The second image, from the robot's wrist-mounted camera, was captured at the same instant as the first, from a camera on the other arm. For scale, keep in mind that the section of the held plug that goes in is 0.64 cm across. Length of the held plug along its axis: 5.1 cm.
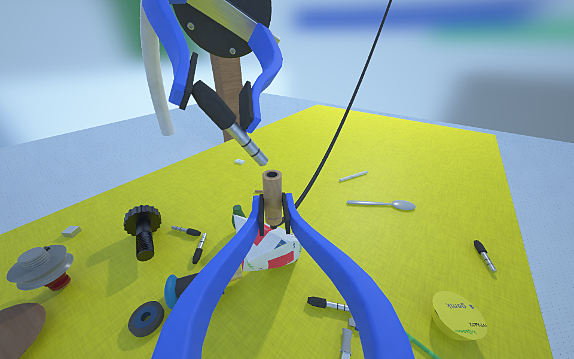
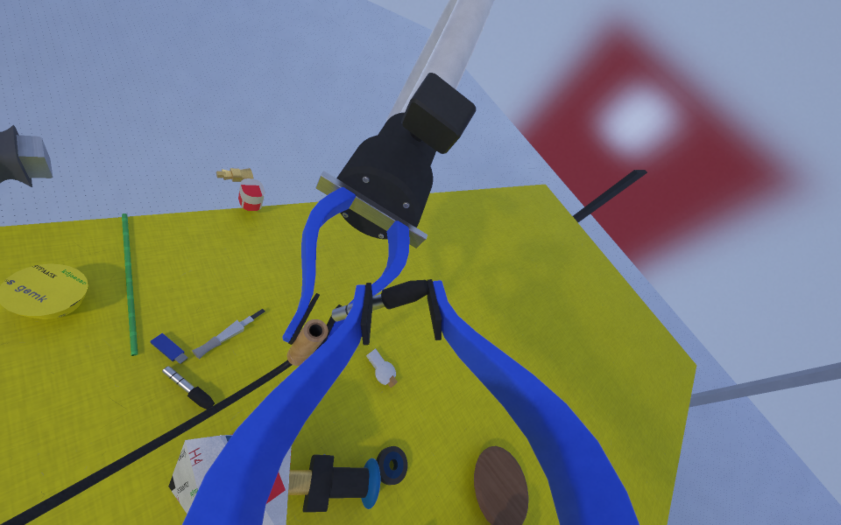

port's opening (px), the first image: (272, 174)
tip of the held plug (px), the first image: (264, 162)
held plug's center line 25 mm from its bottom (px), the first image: (235, 130)
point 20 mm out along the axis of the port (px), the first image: (271, 144)
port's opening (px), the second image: (315, 330)
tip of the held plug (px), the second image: (334, 315)
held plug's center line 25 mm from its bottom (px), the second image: (377, 302)
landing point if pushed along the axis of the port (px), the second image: (327, 324)
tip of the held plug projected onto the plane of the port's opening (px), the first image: (265, 179)
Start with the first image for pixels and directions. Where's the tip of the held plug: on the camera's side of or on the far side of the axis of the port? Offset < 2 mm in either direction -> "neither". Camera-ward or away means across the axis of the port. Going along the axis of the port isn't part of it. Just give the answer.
camera's side
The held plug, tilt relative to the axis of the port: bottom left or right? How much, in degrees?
32 degrees right
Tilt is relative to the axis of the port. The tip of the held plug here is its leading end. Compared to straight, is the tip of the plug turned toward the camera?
No
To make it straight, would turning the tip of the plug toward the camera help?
Yes
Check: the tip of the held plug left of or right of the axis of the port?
left
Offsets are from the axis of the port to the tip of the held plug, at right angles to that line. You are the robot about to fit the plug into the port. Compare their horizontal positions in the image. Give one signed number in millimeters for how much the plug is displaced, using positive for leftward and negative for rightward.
+4.1 mm
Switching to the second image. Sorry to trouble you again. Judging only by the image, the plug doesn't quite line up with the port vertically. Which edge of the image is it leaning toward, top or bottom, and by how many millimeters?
Top, 4.4 mm
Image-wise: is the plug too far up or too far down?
Too far up
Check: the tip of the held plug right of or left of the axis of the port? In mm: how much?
5.2 mm right
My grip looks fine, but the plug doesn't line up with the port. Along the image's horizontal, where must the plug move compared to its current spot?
To the left of it.
